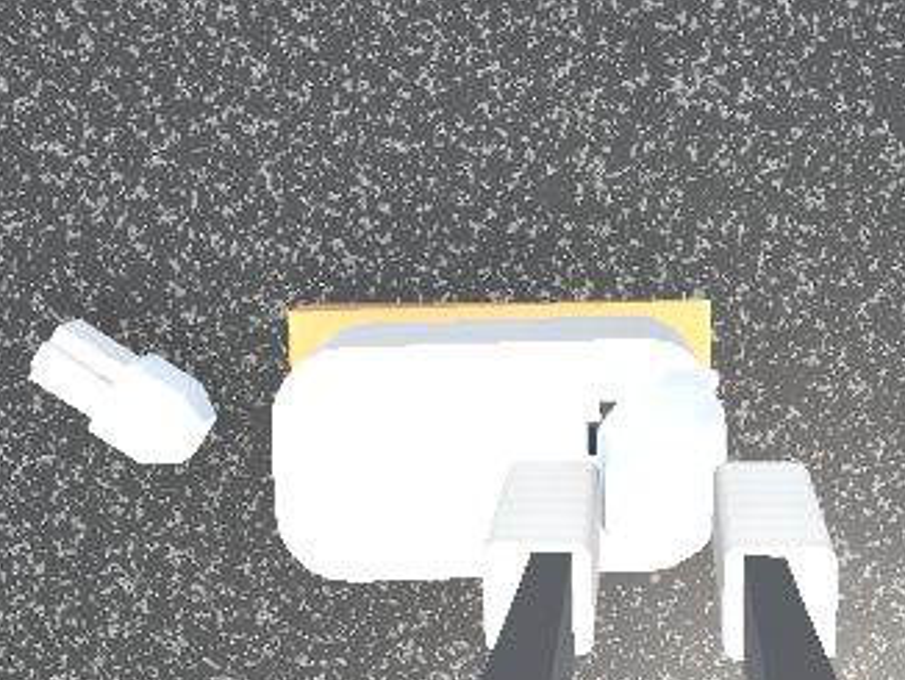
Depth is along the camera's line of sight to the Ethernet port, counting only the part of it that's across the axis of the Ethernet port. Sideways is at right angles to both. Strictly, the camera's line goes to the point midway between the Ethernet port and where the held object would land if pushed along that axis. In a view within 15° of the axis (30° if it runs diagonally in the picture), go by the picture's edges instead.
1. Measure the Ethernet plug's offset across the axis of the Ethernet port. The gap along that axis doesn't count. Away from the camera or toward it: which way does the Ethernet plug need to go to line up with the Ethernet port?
away
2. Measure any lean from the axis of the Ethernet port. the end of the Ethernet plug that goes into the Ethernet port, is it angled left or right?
right
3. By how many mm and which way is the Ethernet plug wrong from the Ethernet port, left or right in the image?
11 mm right
